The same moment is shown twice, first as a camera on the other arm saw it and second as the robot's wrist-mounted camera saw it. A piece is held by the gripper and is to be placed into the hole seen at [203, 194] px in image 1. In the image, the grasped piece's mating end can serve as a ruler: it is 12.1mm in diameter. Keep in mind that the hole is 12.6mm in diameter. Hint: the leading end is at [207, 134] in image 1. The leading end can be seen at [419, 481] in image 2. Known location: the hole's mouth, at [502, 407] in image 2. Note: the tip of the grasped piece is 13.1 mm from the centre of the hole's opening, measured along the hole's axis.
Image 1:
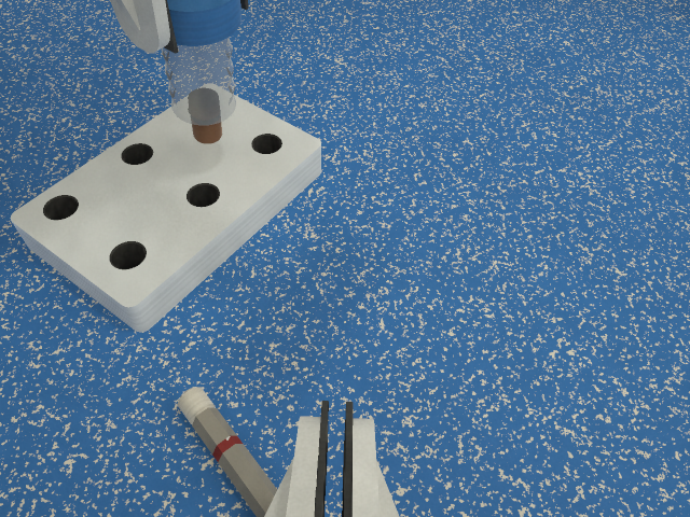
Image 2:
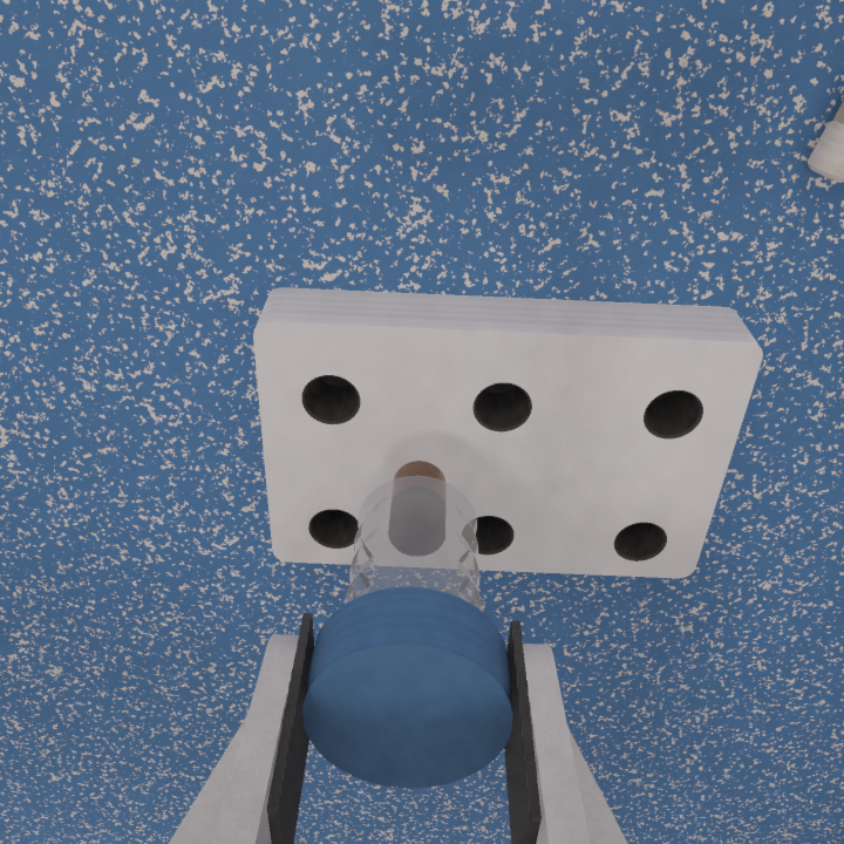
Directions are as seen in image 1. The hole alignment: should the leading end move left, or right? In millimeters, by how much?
Left, 7.2 mm
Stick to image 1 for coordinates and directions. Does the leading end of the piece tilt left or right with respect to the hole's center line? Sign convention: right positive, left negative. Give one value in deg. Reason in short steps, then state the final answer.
Leading end at [207, 134]
50 mm back along its center line: [194, 29]
If it were straight, that would be at [186, 25]
The difference has a component of 7.7 px right
At about 2.86 px/mm, that's 7.7 / 2.86 = 2.7 mm
Its tail end leans asin(2.7 / 50) = 3° that way, so its leading end points left
So: -3
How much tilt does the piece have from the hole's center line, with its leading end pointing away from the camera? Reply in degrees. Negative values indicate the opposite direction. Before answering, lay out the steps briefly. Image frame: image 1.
Leading end at [207, 134]
50 mm back along its center line: [194, 29]
If it were straight, that would be at [186, 25]
The difference has a component of 4.2 px closer to the camera
At about 1.56 px/mm, that's 4.2 / 1.56 = 2.7 mm
Its tail end leans asin(2.7 / 50) = 3° that way, so its leading end points farther from the camera
So: 3
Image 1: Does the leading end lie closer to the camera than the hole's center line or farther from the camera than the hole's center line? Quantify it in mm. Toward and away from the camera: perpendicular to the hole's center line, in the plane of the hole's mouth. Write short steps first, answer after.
Image 1: leading end at [207, 134], hole at [203, 194]
Image 2: leading end at [419, 481], hole at [502, 407]
Let g be the gap along the axis, d the offset away from image 1's camera, and s the offset to the right in image 1
s ≈ 7.2 mm
In image 1 it looks 24.5 mm out along the axis: 0.7 g + 0.71 d - 0.01 s = 24.5
In image 2 it looks -20.9 mm across the axis (right is positive): -0.75 d - 0.67 s = -20.9
Solving: g = 13.4 mm, d = 21.4 mm
So: Farther, 21.4 mm
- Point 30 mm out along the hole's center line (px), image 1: [190, 139]
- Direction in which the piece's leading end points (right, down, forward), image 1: [-0.10, 0.58, 0.81]
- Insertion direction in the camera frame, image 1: [-0.03, 0.61, 0.79]
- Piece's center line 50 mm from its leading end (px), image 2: [411, 640]
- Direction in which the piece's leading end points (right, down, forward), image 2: [0.03, -0.50, 0.87]
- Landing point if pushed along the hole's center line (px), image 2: [420, 448]
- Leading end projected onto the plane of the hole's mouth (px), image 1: [212, 157]
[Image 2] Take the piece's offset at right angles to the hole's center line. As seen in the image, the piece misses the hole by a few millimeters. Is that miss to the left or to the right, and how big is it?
To the left, 20.0 mm
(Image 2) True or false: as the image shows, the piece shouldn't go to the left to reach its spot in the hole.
True
